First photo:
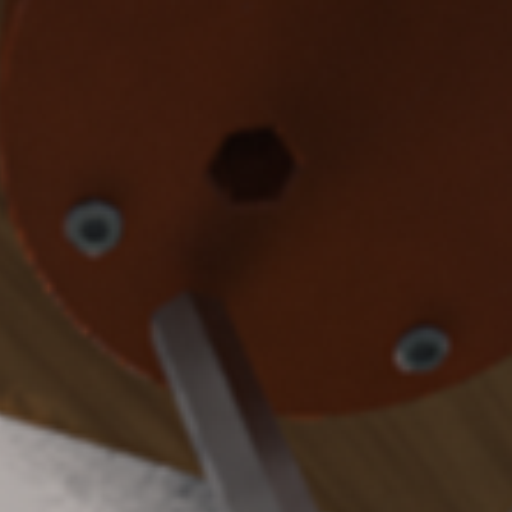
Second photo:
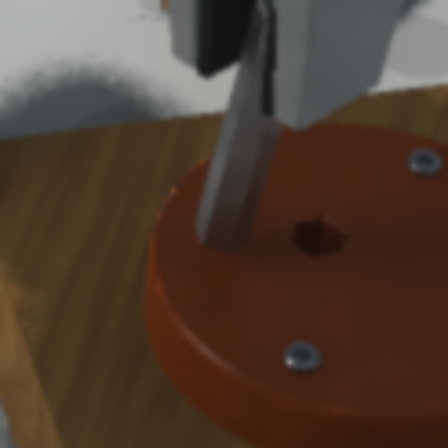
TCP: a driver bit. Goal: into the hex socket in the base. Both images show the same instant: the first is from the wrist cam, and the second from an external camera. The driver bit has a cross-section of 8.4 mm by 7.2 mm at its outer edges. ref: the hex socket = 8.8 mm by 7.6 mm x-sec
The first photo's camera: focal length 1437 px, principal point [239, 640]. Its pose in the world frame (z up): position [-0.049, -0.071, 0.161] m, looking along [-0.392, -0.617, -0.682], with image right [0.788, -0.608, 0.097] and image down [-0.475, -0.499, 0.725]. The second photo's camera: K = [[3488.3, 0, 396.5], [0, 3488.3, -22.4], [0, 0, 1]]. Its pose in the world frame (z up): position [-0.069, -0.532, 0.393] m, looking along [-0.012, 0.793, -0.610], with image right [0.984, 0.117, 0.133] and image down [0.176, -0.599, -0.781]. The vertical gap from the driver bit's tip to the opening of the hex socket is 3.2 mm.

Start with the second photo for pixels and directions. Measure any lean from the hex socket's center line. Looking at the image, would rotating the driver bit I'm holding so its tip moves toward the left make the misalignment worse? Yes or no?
Yes
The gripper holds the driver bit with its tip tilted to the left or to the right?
The tip is tilted to the left.
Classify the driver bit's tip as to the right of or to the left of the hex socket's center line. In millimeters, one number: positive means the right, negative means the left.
-15
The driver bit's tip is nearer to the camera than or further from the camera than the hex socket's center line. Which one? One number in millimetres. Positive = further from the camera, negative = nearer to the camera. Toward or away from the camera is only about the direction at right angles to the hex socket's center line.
-7
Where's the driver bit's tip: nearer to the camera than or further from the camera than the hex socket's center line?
Nearer
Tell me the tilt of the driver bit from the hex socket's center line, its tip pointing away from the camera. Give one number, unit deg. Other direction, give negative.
10
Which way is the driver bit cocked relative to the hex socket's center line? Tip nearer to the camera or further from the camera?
Further
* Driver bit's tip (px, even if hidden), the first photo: [187, 320]
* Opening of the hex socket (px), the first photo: [253, 169]
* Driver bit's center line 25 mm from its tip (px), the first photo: [257, 488]
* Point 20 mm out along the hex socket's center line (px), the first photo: [277, 284]
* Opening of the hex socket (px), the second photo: [317, 235]
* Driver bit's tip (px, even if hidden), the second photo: [220, 234]
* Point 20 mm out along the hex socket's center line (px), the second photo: [333, 137]
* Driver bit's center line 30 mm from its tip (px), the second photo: [255, 111]
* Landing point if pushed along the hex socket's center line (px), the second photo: [218, 250]
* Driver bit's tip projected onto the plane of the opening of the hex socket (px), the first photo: [185, 302]
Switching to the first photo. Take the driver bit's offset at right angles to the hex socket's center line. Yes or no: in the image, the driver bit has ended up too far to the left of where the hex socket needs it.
Yes
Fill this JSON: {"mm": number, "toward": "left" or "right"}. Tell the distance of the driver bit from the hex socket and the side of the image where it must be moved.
{"mm": 9, "toward": "right"}
